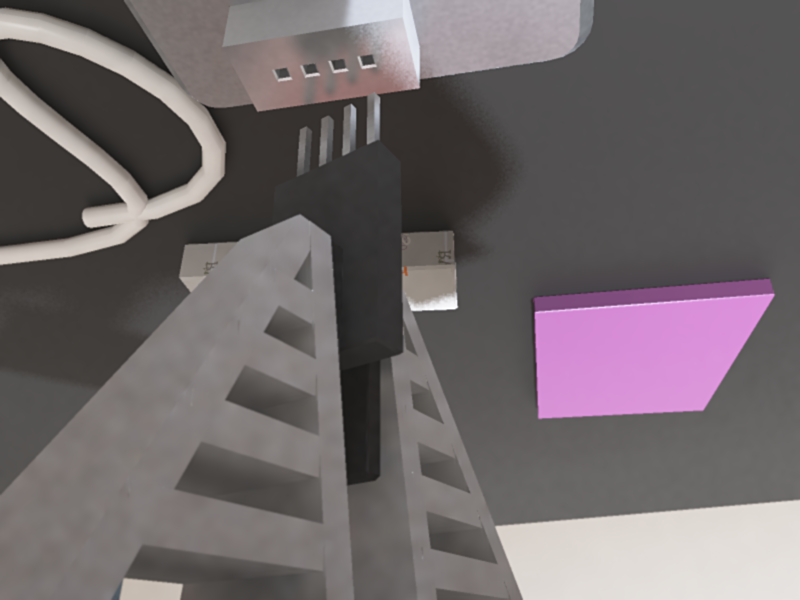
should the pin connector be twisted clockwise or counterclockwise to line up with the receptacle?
clockwise

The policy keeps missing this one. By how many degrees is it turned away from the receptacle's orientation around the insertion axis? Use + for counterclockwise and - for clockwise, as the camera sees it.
22°

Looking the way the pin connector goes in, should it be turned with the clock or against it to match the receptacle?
With it

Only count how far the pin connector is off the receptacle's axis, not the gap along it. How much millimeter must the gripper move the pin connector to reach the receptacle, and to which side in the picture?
2.1 mm to the left

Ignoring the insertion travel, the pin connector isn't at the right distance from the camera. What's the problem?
It's too far from the camera.

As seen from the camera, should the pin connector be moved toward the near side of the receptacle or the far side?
near
